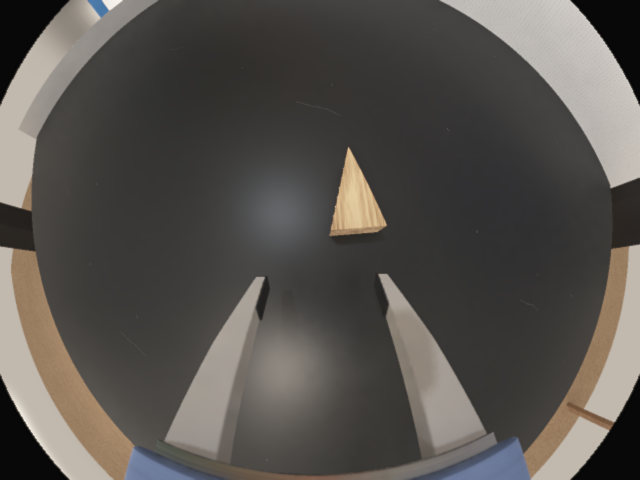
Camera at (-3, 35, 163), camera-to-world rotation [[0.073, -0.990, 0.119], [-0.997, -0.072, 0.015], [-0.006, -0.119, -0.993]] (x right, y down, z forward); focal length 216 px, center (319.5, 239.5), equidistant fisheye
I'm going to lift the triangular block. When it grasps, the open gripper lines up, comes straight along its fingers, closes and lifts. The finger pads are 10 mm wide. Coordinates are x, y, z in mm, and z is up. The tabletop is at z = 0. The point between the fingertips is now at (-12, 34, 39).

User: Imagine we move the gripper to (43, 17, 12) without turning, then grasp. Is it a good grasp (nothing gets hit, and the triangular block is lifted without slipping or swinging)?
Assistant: Yes.

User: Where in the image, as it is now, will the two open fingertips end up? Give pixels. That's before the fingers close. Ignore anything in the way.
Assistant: (307, 205) and (390, 205)
